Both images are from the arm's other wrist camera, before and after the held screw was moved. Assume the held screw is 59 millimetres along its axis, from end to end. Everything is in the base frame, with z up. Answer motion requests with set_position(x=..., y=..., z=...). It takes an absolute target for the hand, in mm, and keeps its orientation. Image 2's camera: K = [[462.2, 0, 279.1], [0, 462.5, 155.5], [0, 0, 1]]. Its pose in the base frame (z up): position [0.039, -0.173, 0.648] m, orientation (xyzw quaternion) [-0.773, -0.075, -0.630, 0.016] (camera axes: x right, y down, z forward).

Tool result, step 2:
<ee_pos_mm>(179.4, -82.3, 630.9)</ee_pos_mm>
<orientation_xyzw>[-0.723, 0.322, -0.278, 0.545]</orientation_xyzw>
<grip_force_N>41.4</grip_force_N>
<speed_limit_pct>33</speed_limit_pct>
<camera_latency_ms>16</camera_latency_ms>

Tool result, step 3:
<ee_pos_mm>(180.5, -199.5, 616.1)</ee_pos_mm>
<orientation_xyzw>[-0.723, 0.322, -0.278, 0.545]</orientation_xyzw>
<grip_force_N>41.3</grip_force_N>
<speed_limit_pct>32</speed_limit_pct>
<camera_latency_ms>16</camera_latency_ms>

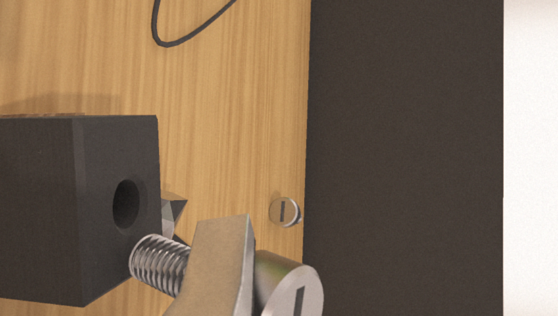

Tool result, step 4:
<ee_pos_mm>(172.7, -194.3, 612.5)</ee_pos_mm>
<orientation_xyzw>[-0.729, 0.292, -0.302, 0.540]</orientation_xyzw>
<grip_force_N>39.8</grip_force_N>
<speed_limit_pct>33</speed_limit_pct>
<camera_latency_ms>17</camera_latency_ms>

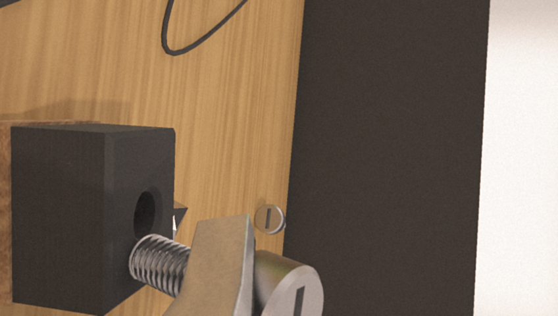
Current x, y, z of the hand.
(172.7, -194.3, 612.5)
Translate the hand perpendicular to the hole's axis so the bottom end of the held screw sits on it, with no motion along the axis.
set_position(x=176.5, y=-181.4, z=612.5)
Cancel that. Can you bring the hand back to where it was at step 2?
set_position(x=179.4, y=-82.3, z=630.9)
